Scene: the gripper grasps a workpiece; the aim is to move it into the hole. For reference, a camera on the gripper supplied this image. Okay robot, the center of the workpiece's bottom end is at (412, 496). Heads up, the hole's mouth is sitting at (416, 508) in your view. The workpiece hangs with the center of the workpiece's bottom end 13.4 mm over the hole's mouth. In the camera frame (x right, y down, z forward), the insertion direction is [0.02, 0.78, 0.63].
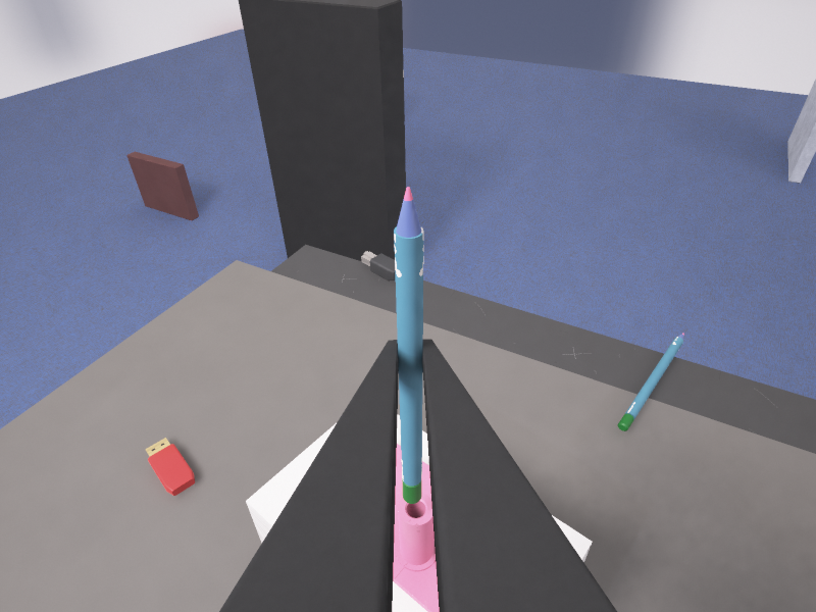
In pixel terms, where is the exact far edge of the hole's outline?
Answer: (416, 499)

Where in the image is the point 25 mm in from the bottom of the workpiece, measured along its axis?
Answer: (411, 455)

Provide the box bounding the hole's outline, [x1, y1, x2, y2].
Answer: [406, 499, 425, 517]

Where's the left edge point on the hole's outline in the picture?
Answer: (406, 508)

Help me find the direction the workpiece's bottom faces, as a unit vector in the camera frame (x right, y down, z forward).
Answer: [0.01, 0.78, 0.62]

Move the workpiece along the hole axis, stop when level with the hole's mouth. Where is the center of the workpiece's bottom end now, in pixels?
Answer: (412, 516)

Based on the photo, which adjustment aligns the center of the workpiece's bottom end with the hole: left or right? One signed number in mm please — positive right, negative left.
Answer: 1.4

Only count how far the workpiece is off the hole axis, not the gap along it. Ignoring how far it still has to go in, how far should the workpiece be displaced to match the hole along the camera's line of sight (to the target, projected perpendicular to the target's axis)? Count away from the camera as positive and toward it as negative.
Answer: +3.2 mm

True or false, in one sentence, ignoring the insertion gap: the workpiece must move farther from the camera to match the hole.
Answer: True, it must move farther from the camera.

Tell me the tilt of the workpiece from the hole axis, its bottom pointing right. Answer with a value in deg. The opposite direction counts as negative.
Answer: 0

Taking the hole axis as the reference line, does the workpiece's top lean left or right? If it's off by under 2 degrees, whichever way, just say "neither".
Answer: neither
